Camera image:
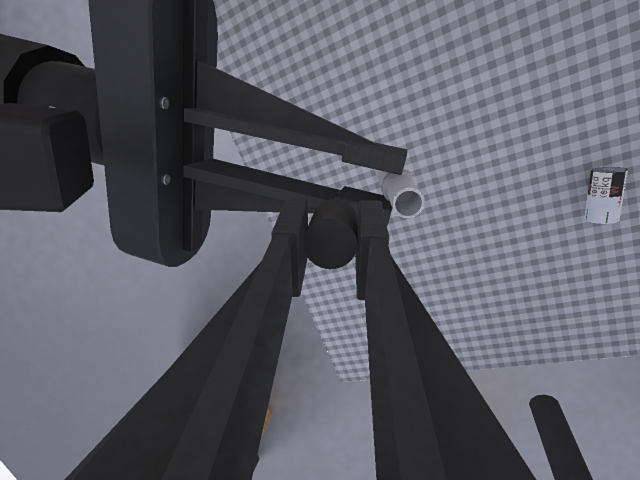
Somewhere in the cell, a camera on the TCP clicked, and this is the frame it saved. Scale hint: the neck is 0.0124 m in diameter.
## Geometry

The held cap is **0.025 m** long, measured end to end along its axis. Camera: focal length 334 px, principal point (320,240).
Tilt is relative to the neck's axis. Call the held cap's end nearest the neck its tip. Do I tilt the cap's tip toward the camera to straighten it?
Yes.
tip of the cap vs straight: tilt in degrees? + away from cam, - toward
+3°
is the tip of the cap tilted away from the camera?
yes
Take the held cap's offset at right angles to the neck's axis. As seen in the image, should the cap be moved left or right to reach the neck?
Right
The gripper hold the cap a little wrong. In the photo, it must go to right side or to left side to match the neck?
Right side
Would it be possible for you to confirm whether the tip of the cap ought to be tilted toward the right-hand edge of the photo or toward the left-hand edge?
It ought to be tilted toward the left-hand edge.
